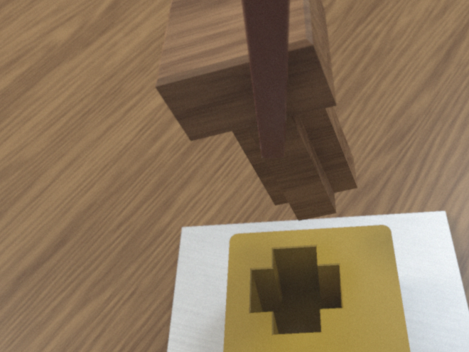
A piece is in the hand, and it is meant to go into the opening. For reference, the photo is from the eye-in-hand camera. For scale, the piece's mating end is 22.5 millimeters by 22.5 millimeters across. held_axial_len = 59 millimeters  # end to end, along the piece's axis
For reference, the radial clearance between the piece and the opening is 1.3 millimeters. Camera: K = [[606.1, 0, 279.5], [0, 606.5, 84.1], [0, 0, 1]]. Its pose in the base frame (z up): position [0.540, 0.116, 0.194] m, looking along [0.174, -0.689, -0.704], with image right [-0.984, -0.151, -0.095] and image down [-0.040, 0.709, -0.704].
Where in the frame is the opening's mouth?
(295, 287)

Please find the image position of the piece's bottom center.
(314, 181)

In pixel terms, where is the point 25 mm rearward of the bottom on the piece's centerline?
(285, 121)

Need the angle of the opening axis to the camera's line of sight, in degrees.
26.7

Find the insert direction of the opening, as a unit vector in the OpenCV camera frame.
[0.10, 0.70, 0.70]

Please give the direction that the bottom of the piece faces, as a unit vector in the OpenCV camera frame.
[0.32, 0.69, 0.66]

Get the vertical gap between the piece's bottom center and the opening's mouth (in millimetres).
25.3

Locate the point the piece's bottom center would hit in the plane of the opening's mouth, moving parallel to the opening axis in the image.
(319, 232)

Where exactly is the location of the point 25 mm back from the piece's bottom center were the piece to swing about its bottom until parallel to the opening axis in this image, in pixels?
(308, 119)

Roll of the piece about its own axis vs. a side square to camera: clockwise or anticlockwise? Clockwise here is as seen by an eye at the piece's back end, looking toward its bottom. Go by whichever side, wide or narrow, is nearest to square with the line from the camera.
clockwise

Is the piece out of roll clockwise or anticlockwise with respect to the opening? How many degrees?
0.9° anticlockwise

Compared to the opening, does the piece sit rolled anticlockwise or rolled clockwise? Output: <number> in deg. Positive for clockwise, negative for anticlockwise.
-0.9

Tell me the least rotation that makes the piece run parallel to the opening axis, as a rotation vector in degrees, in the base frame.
[1, -13, 0]

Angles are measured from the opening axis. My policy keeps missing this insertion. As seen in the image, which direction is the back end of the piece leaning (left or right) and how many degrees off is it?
Left, 12.8 degrees

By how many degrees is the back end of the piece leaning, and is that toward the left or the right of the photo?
12.8°, toward the left.

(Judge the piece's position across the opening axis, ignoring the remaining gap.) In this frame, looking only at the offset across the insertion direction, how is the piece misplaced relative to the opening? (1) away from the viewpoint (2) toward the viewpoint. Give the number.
1

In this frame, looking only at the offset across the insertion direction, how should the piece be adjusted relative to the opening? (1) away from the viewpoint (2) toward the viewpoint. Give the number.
2

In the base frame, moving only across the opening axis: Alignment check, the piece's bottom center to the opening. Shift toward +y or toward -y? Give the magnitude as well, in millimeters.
18.0 mm +y

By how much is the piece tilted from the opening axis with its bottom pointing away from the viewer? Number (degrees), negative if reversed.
-2.3

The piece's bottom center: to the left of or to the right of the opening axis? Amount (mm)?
8.7 mm right

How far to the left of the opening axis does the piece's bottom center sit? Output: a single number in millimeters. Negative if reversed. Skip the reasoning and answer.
-8.7

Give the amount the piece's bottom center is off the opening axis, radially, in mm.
18.6
